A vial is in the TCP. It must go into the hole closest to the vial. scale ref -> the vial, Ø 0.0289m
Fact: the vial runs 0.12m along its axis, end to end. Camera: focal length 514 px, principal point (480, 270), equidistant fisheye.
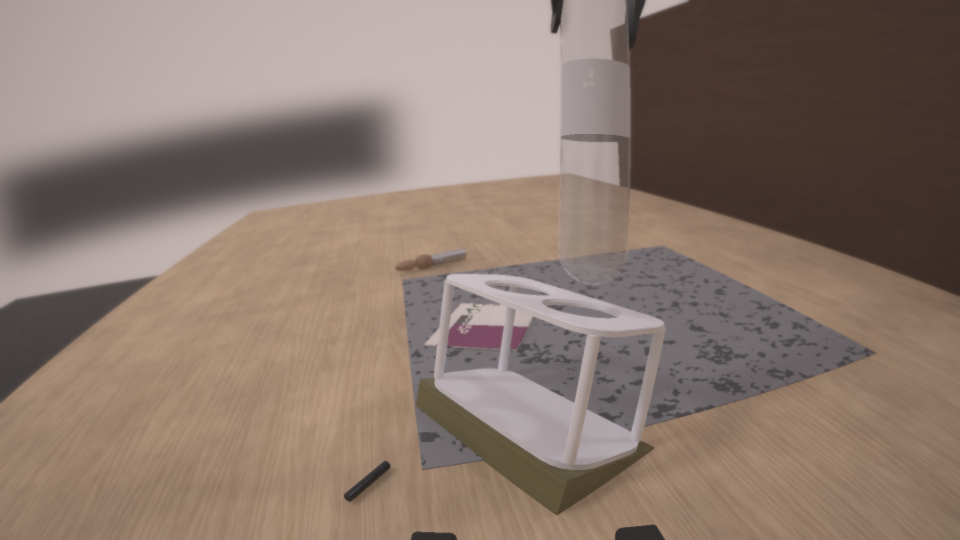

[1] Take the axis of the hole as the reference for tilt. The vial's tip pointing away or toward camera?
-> away
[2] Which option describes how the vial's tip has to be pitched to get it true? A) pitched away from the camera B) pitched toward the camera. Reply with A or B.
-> B
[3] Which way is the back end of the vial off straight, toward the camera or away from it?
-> Toward the camera, by 1.9°.
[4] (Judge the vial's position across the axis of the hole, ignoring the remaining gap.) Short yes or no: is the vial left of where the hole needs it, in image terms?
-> No
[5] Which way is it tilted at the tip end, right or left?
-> right
